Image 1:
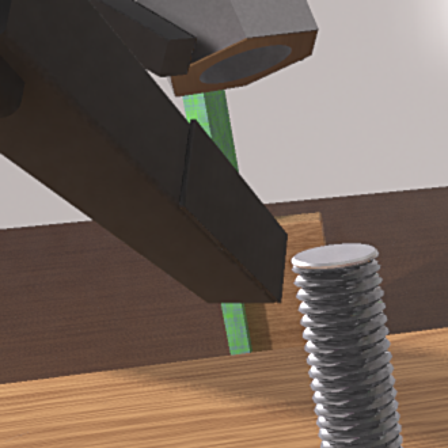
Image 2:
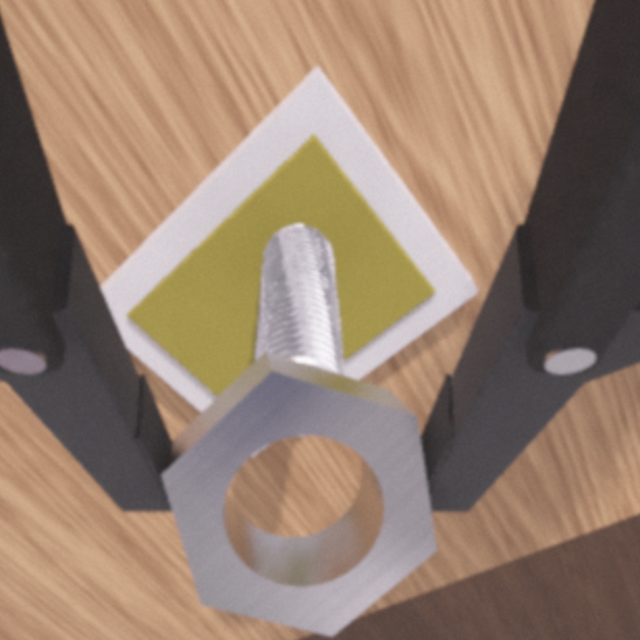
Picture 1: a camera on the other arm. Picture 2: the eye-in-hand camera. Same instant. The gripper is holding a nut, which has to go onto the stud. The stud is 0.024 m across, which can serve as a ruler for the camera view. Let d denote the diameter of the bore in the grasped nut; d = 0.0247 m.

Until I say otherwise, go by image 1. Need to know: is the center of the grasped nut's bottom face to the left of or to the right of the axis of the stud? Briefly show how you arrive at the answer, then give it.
Leading end at (246, 64), stud at (334, 253)
Gap along the axis ≈ 51.0 mm
Pushed straight on, it lands at (277, 253)
Its miss has a component of 56.7 px left
Scale that way ≈ 3.74 px/mm
Offset = 56.7 / 3.74 = 15.2 mm
Answer: left
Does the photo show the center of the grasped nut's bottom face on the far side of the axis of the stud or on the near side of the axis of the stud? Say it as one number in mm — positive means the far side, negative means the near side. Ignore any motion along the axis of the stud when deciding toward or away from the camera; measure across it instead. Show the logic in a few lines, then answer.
Image 1: leading end at (246, 64), stud at (334, 253)
Image 2: leading end at (294, 473), stud at (299, 400)
Let g be the gap along the axis, d the offset away from image 1's camera, and s the offset to the right in image 1
s ≈ -15.2 mm
In image 1 it looks 51.6 mm out along the axis: 0.97 g + 0.22 d + 0.01 s = 51.6
In image 2 it looks -1.1 mm across the axis (right is positive): 0.83 d + 0.56 s = -1.1
Solving: g = 51.3 mm, d = 8.9 mm
Answer: 8.9
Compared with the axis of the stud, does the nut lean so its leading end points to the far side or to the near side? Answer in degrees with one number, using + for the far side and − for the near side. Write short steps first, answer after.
If it were straight, the nut would be seen about 88° from end-on
It's seen about 104° from end-on
Its back end leans 104 - 88 = 16° to the far side, so its leading end points to the near side
Answer: -16
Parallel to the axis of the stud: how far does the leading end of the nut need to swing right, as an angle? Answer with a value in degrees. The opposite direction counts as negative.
-15
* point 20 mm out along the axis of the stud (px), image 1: (324, 181)
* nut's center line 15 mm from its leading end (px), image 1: (222, 9)
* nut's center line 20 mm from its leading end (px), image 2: (304, 513)
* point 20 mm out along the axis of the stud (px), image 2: (299, 448)
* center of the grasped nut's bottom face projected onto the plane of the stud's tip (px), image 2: (294, 335)
